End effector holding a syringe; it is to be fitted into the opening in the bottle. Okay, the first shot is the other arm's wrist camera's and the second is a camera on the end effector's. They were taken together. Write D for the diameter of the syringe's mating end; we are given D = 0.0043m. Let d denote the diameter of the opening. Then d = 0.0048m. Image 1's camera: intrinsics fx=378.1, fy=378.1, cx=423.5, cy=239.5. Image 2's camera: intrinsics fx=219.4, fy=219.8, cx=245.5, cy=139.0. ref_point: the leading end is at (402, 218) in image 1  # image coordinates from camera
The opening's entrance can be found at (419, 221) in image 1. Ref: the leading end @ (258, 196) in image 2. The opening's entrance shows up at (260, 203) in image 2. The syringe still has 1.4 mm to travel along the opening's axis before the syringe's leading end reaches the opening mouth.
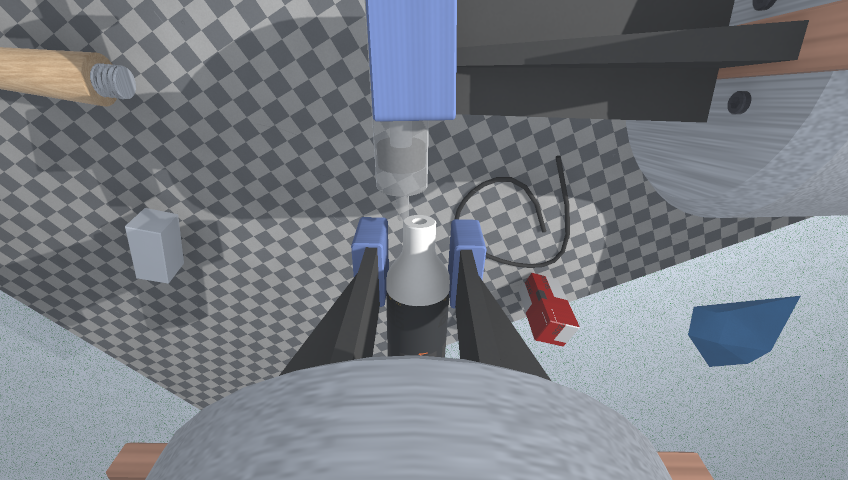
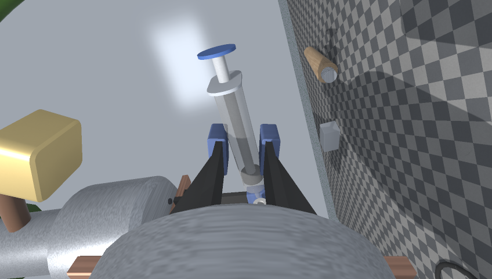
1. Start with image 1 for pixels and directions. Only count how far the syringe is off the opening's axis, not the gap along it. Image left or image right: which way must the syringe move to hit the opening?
Image right
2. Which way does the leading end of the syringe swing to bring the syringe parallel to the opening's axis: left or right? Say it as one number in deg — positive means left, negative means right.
1
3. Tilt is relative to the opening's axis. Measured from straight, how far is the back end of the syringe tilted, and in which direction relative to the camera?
6°, toward the camera
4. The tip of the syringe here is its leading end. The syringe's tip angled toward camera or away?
away
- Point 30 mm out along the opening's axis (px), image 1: (421, 126)
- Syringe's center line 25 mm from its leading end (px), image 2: (250, 170)
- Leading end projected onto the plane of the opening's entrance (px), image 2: (258, 197)
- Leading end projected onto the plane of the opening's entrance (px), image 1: (402, 222)
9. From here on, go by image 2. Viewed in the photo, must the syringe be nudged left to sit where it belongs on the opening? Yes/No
No
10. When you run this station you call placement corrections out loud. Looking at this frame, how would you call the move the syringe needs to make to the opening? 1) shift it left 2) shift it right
2
